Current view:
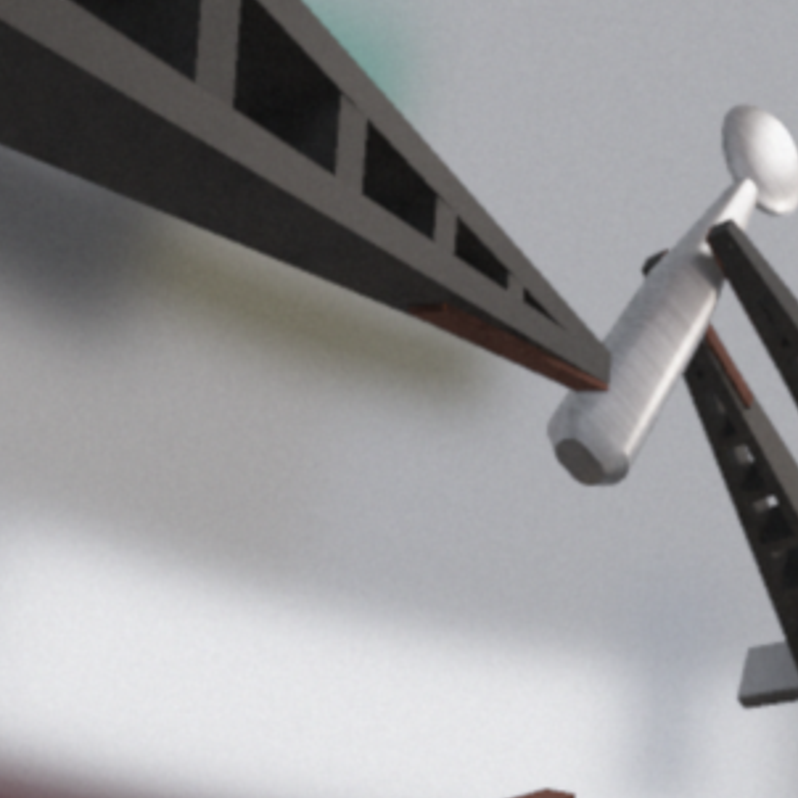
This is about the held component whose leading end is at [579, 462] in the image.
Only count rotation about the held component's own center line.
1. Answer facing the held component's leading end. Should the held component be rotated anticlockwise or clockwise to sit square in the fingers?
clockwise
